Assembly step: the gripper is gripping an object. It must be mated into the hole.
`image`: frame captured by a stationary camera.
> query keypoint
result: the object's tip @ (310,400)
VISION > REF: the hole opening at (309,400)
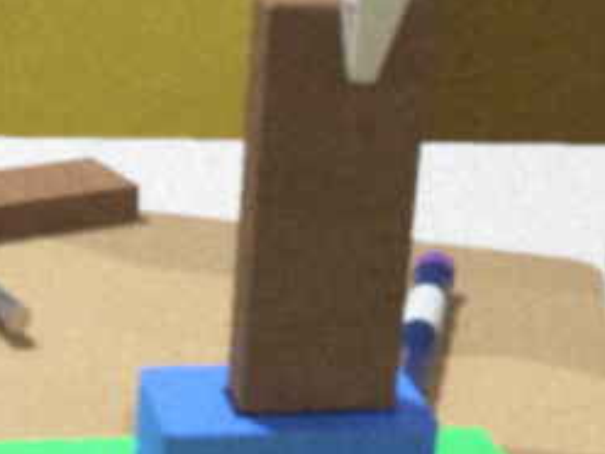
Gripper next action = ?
It's lined up and straight, so slide it straight in.
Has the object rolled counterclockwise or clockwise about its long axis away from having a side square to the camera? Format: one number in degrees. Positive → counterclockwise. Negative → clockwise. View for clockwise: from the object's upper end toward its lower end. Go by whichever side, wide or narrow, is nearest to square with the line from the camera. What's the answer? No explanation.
17.3
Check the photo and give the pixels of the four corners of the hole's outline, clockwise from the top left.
(220,387), (379,383), (400,413), (236,418)
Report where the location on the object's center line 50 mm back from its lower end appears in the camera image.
(330,166)
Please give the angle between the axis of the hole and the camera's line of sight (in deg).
64.8°
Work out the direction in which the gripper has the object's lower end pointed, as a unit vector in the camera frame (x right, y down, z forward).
[-0.04, 0.94, 0.33]
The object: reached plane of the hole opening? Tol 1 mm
Yes
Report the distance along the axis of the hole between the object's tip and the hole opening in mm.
0 mm
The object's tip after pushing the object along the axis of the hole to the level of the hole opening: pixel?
(310,401)
